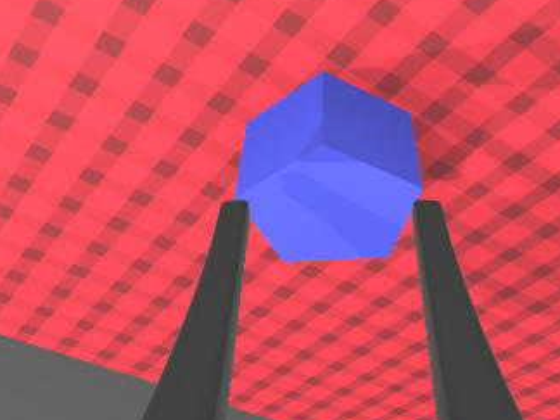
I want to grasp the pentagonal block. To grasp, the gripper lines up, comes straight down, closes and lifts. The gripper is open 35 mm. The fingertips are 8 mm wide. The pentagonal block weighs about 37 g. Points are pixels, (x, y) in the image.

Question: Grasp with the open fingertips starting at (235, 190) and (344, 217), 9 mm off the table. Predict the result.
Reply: It slips out as the fingers close.
